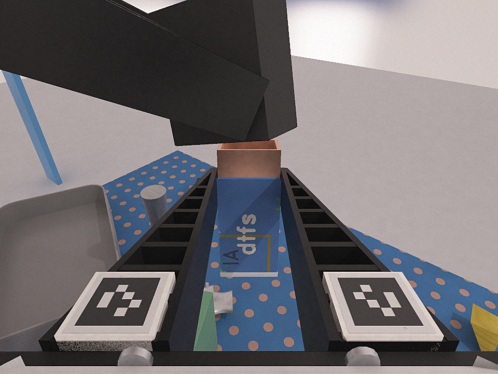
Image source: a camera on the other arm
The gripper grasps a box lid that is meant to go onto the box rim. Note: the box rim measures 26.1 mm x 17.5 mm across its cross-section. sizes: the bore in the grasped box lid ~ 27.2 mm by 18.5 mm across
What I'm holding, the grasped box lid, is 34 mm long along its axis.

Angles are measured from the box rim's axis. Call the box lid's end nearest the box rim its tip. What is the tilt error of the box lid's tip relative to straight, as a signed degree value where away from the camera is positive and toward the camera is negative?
-6°
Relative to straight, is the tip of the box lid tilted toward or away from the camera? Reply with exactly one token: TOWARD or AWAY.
TOWARD
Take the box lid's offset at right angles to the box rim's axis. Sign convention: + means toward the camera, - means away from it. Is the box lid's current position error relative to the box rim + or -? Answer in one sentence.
The error is +.
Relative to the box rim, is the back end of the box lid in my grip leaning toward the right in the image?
No
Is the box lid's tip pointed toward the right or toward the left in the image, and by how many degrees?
Toward the right, 8°
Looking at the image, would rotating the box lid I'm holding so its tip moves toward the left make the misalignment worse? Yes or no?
No
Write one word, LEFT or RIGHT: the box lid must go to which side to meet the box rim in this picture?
RIGHT
